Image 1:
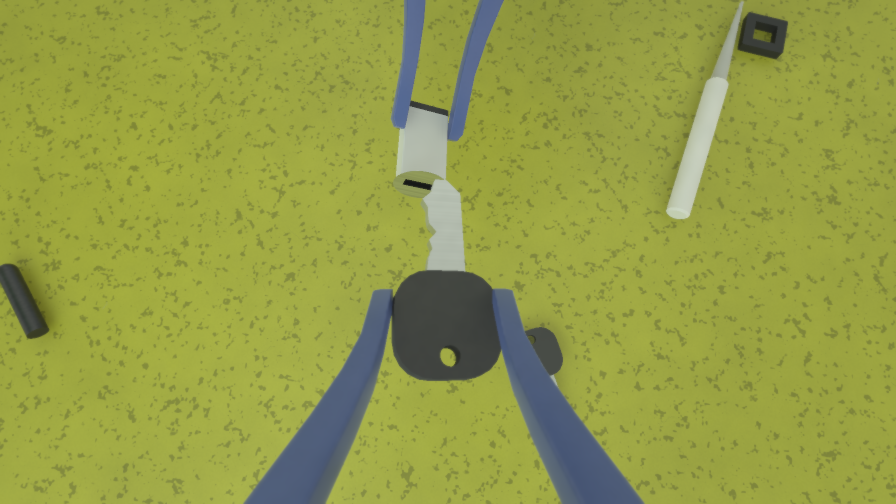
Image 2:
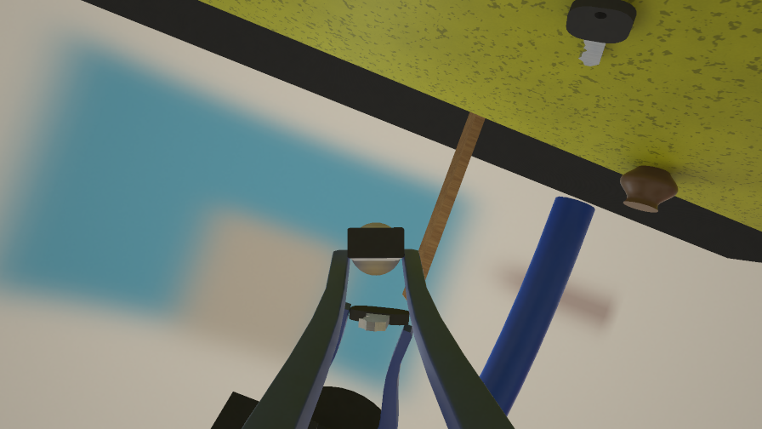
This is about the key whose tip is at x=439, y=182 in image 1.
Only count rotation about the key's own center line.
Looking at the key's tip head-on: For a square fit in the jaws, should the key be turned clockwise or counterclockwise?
clockwise
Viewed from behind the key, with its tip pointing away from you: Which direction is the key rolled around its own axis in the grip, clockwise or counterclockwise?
clockwise
